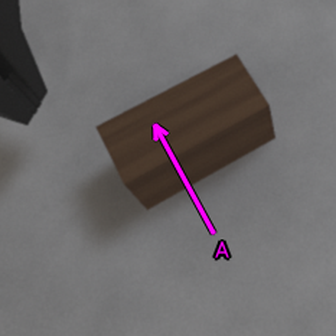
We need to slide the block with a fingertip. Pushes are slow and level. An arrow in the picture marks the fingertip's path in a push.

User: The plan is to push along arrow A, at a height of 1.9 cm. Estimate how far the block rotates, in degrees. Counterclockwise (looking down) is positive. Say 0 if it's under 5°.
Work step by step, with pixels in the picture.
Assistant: The push goes from (213, 232) to (155, 125).
In the picture, it goes mostly up.
The center of mass is at (191, 132). Projected to the push's height, it's at (188, 127).
The push's line passes left of the center of mass.
Pushing up, left of the center of mass, turns it clockwise.
Answer: -50
